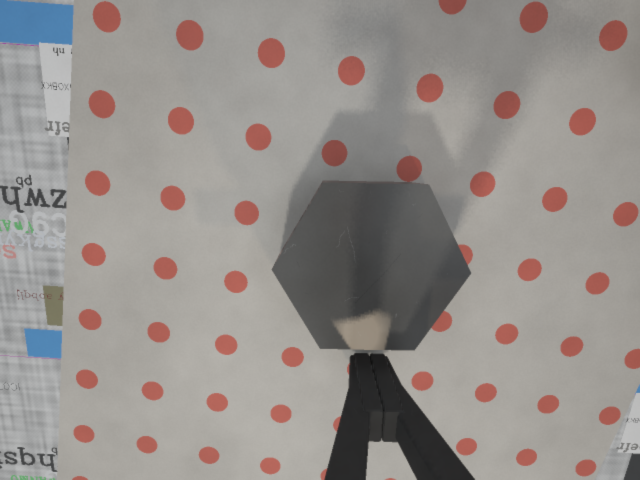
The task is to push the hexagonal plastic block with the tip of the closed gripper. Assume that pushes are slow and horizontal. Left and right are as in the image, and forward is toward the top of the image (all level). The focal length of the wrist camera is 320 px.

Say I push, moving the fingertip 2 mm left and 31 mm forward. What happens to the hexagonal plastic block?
It slides along with almost no turn.

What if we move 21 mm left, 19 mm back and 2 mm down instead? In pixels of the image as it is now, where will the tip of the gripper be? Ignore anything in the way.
(326, 395)
